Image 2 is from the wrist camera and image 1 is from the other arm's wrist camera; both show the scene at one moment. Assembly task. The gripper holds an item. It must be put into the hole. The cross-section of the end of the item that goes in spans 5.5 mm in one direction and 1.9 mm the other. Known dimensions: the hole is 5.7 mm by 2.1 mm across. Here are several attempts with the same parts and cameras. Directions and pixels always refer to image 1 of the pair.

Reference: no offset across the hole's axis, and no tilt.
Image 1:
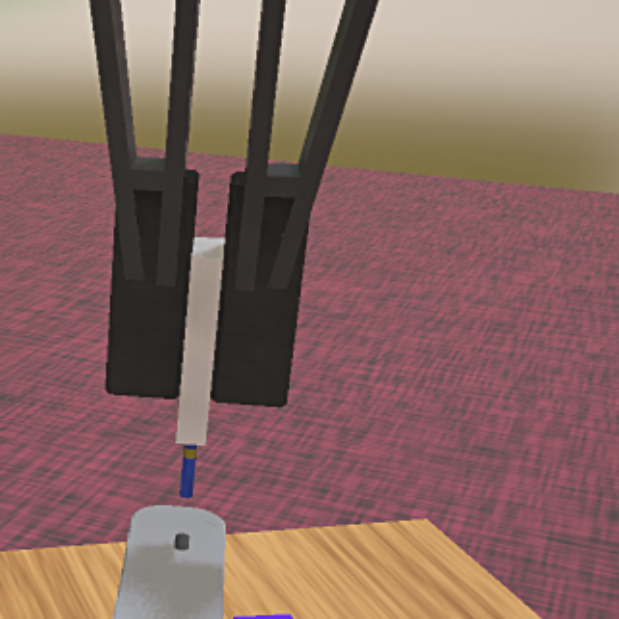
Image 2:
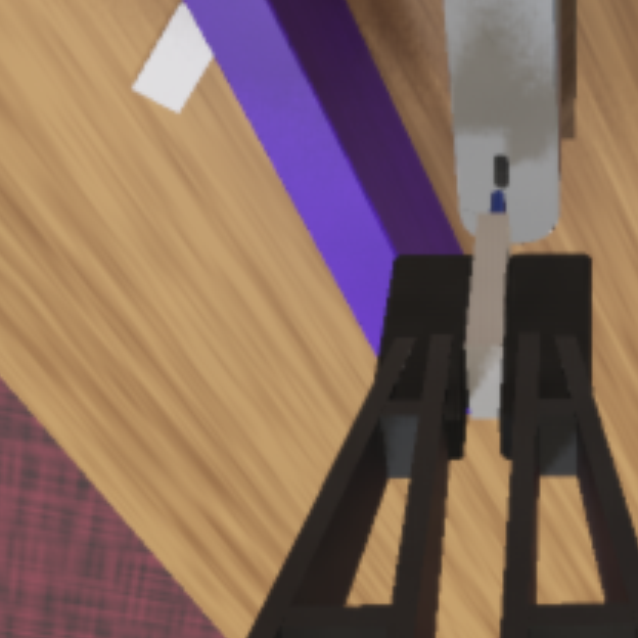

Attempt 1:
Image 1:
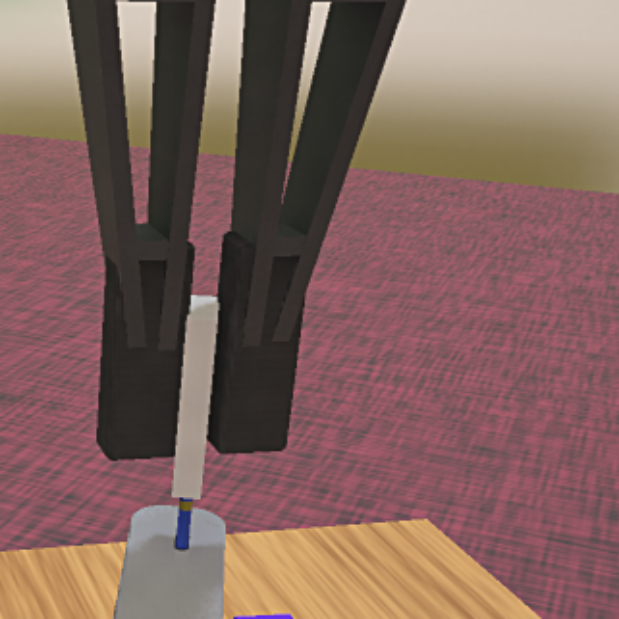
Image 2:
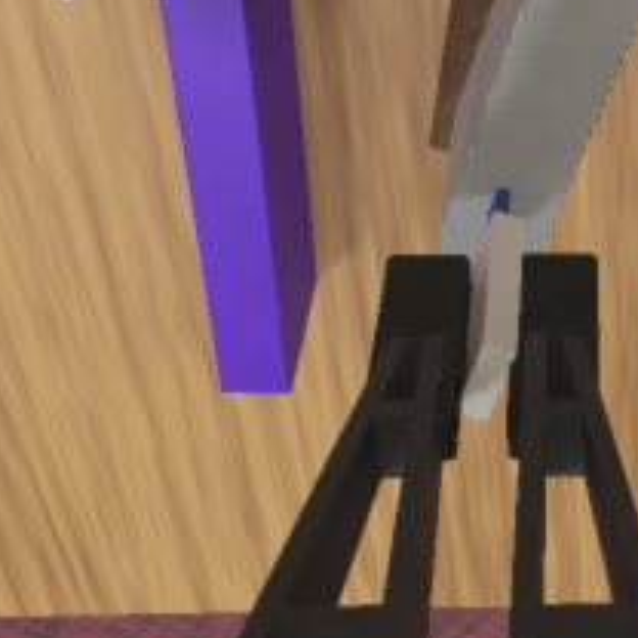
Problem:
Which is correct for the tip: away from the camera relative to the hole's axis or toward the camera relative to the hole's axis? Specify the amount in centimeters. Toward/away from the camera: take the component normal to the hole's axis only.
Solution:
0.00 cm
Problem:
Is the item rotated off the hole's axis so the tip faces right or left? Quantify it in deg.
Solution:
0 deg
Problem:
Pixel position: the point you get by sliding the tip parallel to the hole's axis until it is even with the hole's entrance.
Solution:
[182, 541]

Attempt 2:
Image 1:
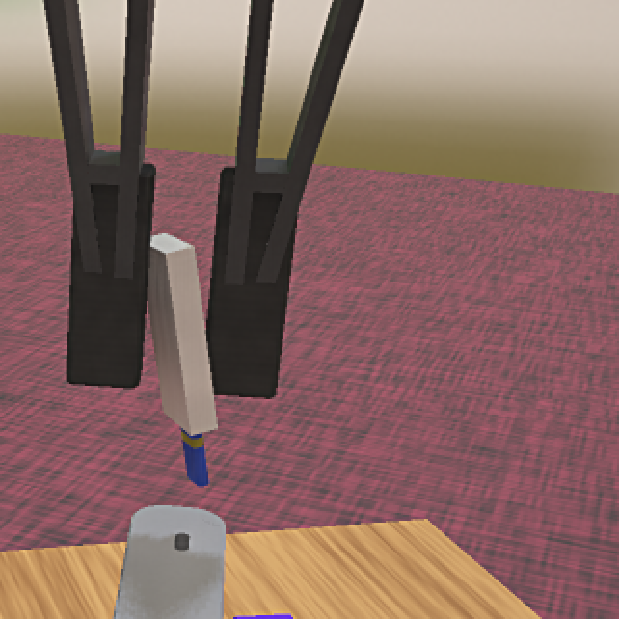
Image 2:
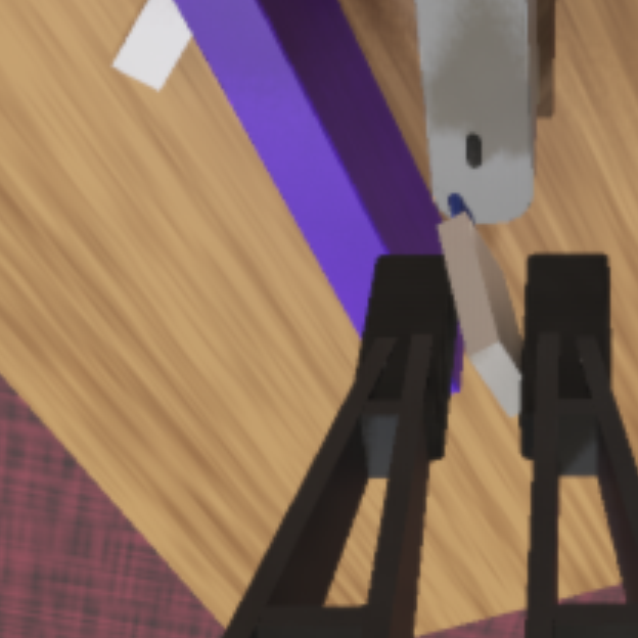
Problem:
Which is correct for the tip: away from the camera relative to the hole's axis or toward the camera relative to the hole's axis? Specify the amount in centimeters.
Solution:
0.32 cm away
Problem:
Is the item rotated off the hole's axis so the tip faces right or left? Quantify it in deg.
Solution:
12 deg right
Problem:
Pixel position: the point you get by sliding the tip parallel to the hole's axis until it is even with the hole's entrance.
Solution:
[193, 533]
